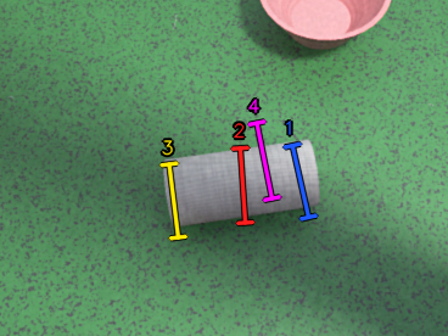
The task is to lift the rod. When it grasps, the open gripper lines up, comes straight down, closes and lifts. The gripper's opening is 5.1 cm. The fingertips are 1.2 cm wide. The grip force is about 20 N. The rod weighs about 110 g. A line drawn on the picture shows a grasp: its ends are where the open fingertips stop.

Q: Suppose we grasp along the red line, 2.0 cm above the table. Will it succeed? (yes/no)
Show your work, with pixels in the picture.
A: Open fingertips: (240, 148) and (245, 222)
Way in: clear.
The fingers overlap it by 2.1 cm from their tips.
Width at the pads: 4.2 cm
Once gripped, the pads press on it head-on.
Weight: about 110 g
Center of mass: (241, 183), 0.0 cm horizontally from the middle of where it's gripped
The pads can hold that.
Answer: yes
